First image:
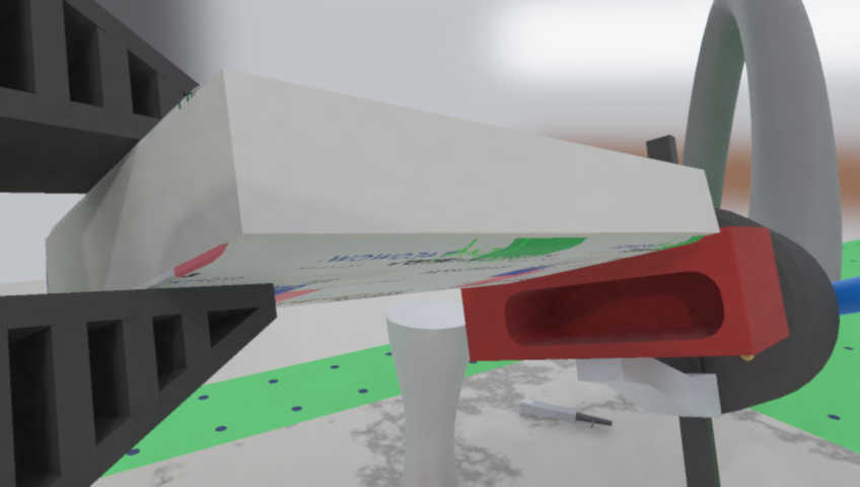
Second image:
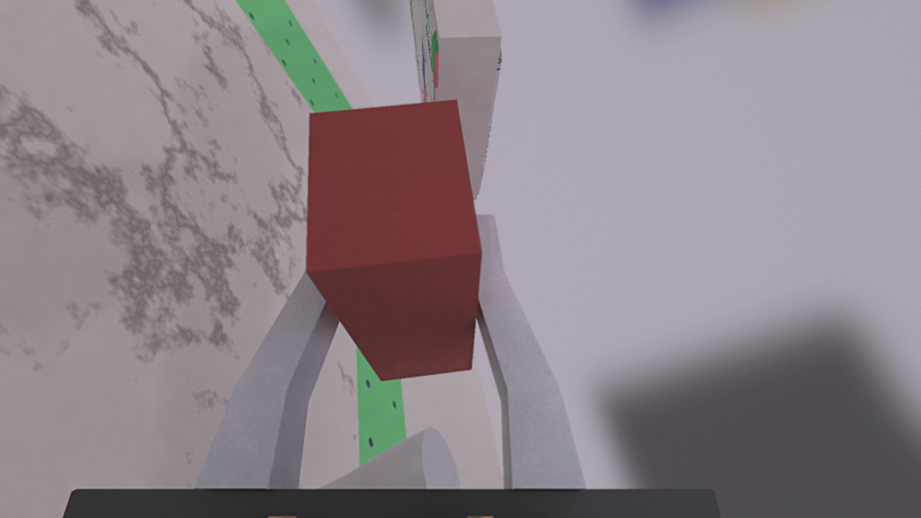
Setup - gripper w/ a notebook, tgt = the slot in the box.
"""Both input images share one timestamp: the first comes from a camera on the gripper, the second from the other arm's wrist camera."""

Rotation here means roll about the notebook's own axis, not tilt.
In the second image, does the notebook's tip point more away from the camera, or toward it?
toward
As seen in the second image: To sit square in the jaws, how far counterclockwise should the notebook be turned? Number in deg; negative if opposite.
0
